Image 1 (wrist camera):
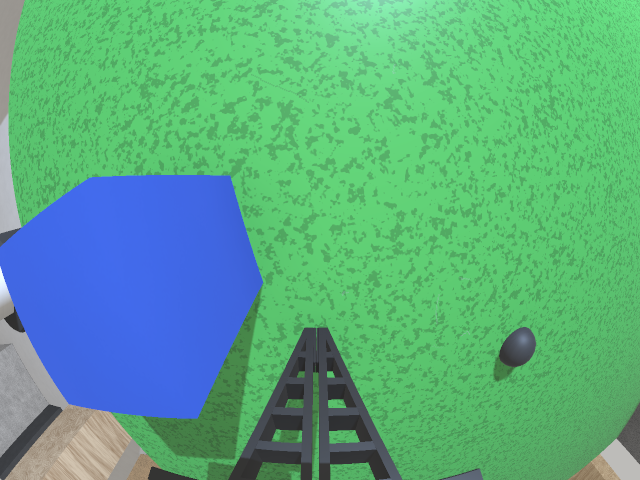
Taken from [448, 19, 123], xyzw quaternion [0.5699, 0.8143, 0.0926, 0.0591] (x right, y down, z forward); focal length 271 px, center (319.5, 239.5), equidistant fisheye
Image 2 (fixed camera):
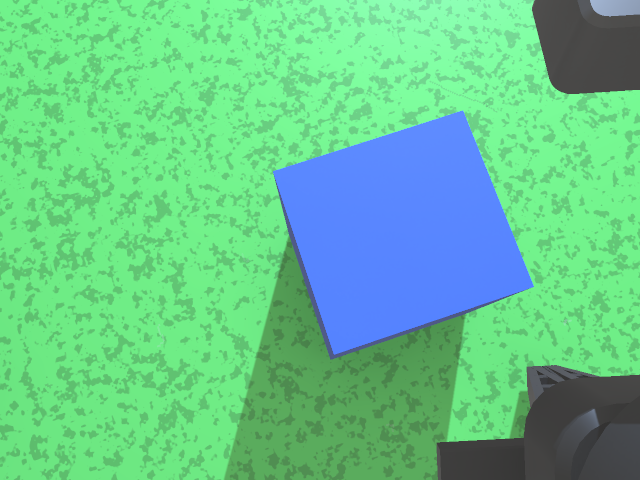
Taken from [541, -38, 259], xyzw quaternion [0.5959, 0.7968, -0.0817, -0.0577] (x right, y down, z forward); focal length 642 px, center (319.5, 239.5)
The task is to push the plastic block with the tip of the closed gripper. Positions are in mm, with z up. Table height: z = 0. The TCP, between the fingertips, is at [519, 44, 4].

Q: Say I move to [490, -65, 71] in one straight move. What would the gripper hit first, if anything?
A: The plastic block
